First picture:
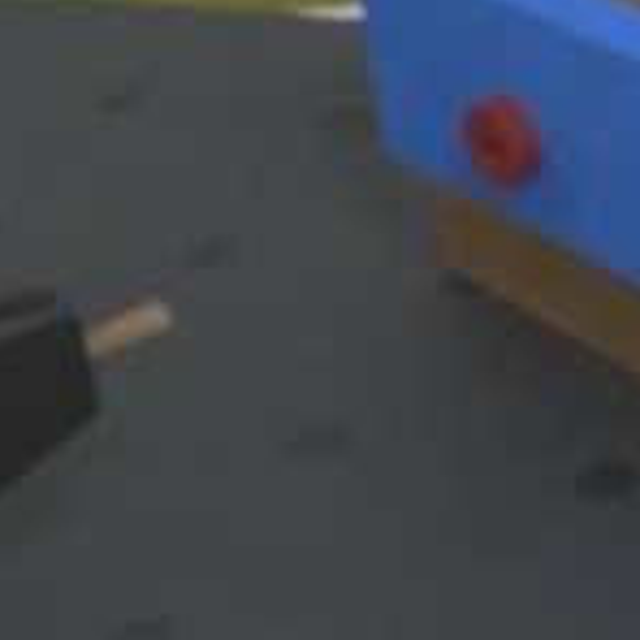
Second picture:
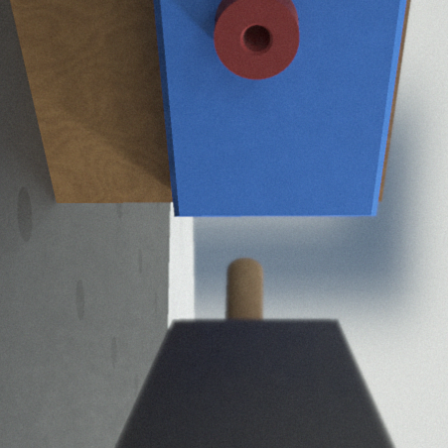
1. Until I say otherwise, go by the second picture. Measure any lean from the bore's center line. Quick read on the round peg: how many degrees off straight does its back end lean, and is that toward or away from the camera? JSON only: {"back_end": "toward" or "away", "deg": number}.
{"back_end": "toward", "deg": 2}
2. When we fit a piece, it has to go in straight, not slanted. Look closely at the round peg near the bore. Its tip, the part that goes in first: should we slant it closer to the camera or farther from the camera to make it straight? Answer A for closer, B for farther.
A
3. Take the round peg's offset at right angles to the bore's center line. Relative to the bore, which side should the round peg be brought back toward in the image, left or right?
Right
